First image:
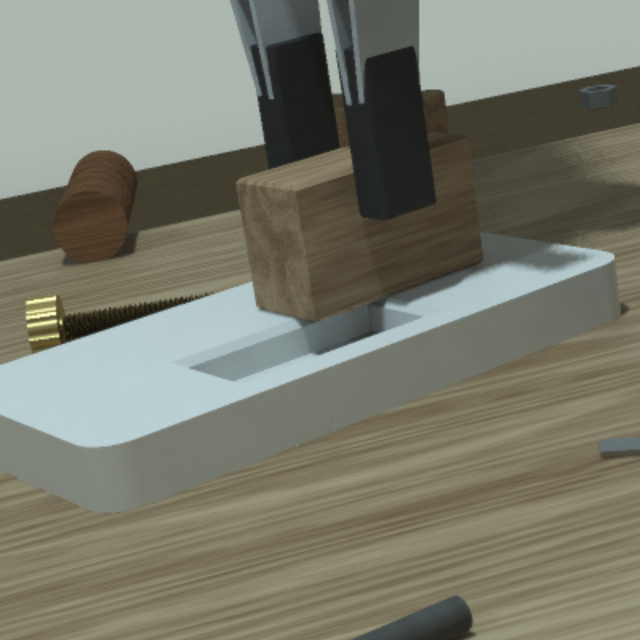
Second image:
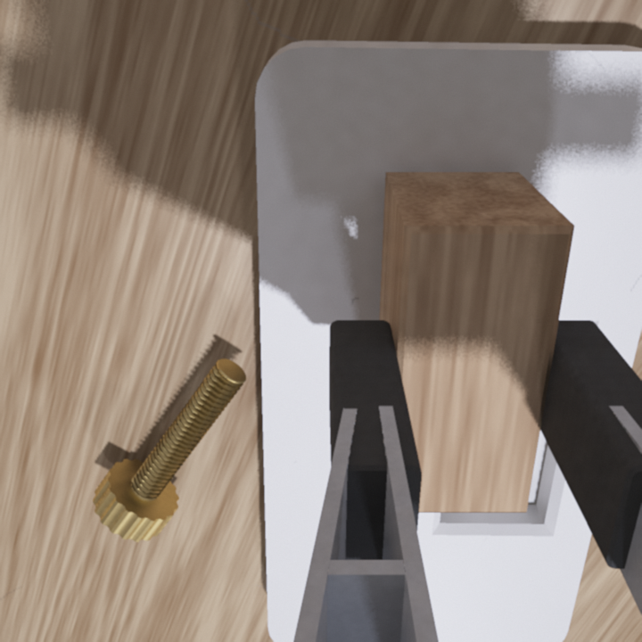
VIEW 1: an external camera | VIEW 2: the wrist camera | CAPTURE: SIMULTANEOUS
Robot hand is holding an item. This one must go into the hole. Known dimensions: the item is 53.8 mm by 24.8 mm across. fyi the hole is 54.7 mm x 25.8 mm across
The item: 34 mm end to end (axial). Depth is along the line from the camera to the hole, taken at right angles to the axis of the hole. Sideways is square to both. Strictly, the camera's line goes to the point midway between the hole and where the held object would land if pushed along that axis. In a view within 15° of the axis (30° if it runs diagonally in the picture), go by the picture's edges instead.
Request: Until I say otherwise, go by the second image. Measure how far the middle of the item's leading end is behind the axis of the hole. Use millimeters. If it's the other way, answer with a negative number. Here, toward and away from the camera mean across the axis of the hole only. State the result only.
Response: -38.1
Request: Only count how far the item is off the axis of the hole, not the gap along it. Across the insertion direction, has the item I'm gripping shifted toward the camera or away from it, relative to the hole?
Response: It has shifted toward the camera.
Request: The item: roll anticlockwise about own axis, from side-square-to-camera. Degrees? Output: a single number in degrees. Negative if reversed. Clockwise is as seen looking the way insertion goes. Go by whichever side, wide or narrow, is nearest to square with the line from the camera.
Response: -23
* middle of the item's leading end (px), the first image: (371, 286)
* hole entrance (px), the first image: (308, 335)
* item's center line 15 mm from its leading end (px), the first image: (363, 228)
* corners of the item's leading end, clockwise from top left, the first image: (262, 309), (420, 254), (478, 263), (317, 322)
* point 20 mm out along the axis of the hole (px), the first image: (295, 253)
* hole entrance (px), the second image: (508, 436)
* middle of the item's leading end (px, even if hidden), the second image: (440, 301)
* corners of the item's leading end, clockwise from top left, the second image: (389, 175), (511, 175), (483, 408), (379, 408)
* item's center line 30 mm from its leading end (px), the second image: (468, 375)
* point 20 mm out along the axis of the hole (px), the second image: (533, 495)
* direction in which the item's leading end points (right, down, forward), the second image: [0.00, -0.44, 0.90]
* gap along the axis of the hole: 0.2 mm
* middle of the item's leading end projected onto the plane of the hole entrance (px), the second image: (440, 300)
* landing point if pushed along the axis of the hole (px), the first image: (371, 286)
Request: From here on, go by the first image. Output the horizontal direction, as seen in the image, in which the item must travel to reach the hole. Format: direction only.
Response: left
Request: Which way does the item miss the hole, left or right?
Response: right
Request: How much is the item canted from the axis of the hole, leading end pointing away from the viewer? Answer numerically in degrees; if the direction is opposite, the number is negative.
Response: 0
